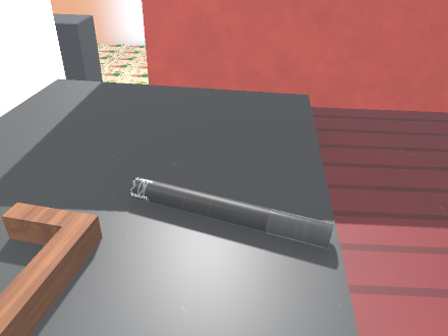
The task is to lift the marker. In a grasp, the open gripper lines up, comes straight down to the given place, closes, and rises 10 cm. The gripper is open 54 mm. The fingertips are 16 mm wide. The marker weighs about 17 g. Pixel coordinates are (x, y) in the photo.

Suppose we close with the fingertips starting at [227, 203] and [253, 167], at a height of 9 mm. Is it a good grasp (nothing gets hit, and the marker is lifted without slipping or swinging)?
No
